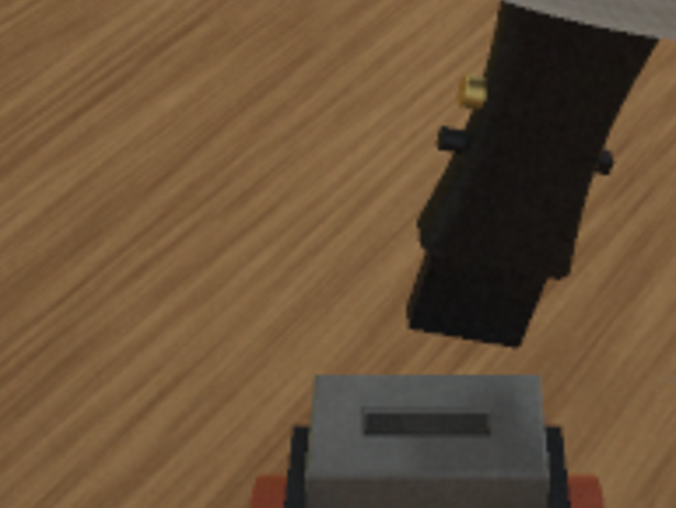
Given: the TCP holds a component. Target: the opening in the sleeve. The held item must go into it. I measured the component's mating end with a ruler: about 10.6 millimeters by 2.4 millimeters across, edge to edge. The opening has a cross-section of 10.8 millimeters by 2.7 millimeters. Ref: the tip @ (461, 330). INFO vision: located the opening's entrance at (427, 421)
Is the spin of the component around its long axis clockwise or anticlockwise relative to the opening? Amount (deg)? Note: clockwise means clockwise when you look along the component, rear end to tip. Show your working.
Across its tip, its midline runs from (408, 320) to (515, 339)
Matched to the opening, that would run from (408, 317) to (515, 342)
So it's rolled about 4° anticlockwise
So: anticlockwise, 4°
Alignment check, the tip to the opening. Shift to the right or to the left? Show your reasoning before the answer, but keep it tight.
Tip at (461, 330), opening at (427, 421)
Gap along the axis ≈ 4.7 mm
Pushed straight in, it lands at (461, 370)
Its miss has a component of 33.9 px to the right
Scale that way ≈ 11.25 px/mm
Offset = 33.9 / 11.25 = 3.0 mm
So: left
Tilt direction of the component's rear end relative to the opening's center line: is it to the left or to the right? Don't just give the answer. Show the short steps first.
Tip at (461, 330)
30 mm back along its center line: (566, 50)
If it were straight, that would be at (465, 39)
The difference has a component of 102.0 px to the right
At about 12.25 px/mm, that's 102.0 / 12.25 = 8.3 mm
Its rear end leans asin(8.3 / 30) = 16° that way, so its tip points to the left
So: right
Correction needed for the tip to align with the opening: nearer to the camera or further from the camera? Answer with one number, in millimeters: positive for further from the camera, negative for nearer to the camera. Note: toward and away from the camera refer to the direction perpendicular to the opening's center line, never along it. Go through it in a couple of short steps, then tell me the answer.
Tip at (461, 330), opening at (427, 421)
Gap along the axis ≈ 4.7 mm
Pushed straight in, it lands at (461, 370)
Its miss has a component of 50.9 px further from the camera
Scale that way ≈ 7.9 px/mm
Offset = 50.9 / 7.9 = 6.4 mm
So: -6.4
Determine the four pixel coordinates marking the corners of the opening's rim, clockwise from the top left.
(365, 410), (488, 410), (489, 432), (364, 432)
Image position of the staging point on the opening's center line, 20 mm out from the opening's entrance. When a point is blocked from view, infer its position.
(427, 234)
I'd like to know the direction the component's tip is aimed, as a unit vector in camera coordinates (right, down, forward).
[-0.28, 0.87, 0.41]
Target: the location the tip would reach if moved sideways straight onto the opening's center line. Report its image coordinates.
(427, 379)
